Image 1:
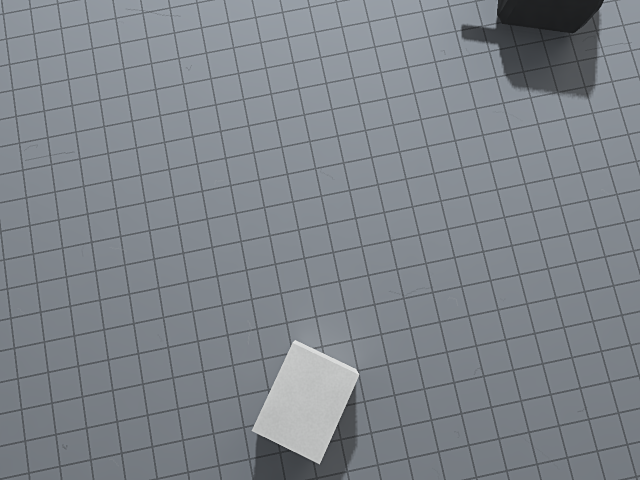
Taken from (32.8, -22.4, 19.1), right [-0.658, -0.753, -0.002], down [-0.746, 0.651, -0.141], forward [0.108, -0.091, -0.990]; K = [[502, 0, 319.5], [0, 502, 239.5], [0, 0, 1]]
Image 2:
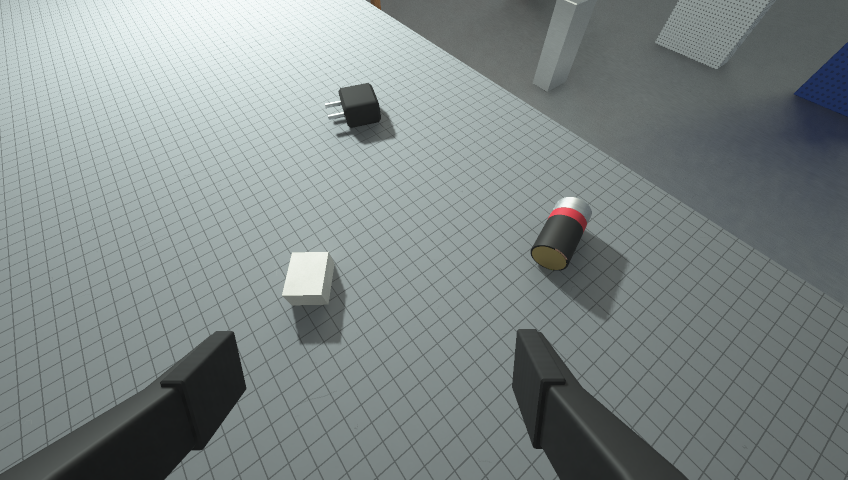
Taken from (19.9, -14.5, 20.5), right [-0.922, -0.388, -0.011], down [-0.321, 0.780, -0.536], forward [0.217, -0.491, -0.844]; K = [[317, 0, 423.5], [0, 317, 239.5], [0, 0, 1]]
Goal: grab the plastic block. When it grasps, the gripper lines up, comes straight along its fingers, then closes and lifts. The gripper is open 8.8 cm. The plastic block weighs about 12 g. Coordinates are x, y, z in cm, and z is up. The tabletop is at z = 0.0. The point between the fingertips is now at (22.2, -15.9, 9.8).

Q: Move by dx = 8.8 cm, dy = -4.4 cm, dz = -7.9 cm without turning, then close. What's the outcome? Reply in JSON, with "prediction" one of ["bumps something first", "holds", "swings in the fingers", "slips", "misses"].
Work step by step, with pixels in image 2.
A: Open fingertips: (238, 268) and (371, 267)
Their height above the table: 1.8 cm
Way in: clear.
The fingers overlap it by 1.0 cm from their tips.
Width at the pads: 2.4 cm
Once gripped, the pads press on it head-on.
Weight: about 12 g
Center of mass: (310, 278)
The pads can hold that.
Answer: {"prediction": "holds"}

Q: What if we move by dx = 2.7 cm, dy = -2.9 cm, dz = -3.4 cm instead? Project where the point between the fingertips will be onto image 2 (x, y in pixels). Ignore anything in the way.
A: (364, 294)

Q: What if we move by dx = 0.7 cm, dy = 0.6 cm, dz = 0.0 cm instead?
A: (349, 369)

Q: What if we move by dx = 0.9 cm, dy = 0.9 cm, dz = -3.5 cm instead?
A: (357, 391)

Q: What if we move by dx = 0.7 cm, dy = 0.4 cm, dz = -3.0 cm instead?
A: (365, 378)
